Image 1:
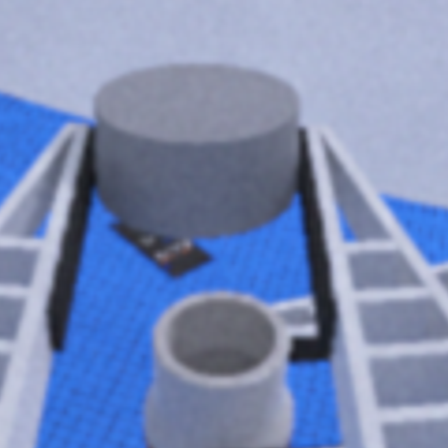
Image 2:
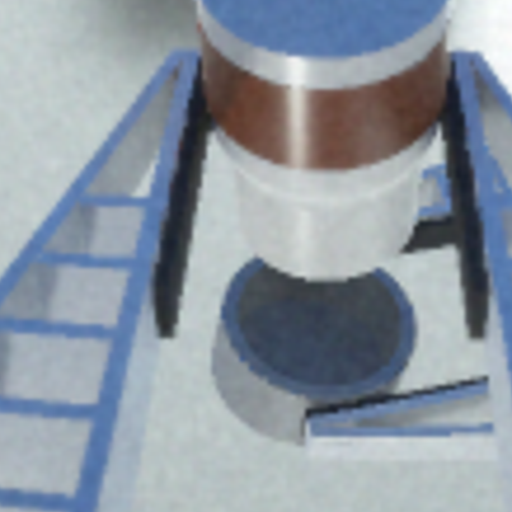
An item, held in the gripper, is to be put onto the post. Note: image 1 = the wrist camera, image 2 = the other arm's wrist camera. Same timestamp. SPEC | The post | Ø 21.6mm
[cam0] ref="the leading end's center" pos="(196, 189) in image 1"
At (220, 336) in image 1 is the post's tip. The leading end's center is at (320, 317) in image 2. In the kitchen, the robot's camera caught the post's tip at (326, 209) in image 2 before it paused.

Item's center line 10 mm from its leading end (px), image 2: (309, 353)
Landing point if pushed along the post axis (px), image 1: (196, 335)
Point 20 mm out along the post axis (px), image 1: (223, 246)

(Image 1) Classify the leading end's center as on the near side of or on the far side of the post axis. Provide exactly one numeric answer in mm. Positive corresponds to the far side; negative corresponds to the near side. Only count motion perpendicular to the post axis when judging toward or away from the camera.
0

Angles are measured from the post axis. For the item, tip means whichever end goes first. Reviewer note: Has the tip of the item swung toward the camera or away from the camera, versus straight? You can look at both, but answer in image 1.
The tip has swung 11° toward the camera.

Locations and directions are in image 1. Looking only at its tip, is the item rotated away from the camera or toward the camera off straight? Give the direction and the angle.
Toward the camera, 11°
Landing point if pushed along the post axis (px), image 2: (318, 185)

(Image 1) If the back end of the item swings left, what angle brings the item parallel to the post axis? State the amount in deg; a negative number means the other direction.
0

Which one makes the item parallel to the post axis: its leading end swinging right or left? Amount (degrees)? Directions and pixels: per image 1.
0 degrees
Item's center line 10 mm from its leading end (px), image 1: (196, 126)

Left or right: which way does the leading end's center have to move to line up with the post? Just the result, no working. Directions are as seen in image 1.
Right
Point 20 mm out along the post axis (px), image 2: (327, 298)
